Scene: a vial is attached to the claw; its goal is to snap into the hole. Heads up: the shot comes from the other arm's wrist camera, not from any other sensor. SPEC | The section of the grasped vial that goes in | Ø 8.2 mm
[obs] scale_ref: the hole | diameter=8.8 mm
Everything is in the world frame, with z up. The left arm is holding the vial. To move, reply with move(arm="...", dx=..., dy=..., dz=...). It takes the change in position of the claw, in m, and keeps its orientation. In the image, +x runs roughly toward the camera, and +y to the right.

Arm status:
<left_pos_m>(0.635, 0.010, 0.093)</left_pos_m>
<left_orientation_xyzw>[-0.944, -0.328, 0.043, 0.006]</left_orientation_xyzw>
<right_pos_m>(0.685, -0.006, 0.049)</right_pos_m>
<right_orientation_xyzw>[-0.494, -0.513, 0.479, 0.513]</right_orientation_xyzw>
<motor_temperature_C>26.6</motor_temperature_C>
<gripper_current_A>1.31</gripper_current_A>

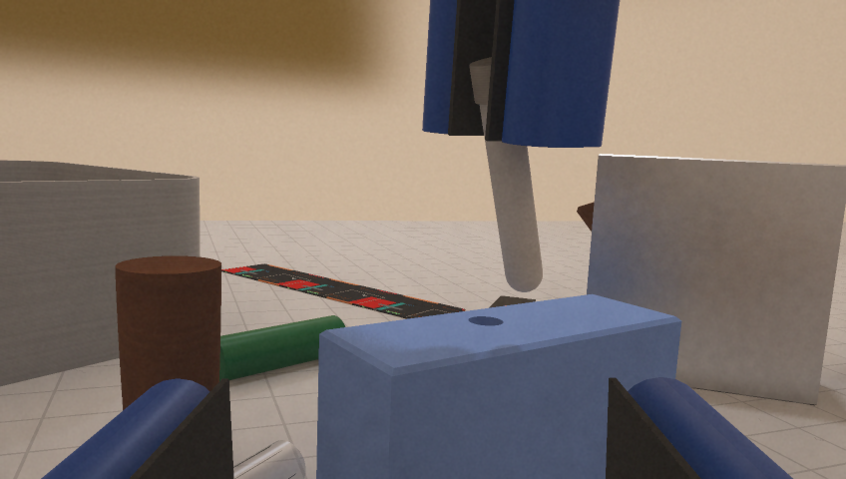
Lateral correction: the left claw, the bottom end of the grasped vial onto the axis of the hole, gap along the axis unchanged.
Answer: move(arm="left", dx=-0.017, dy=-0.006, dz=0.000)

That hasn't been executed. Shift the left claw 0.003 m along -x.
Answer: move(arm="left", dx=-0.003, dy=0.000, dz=0.000)
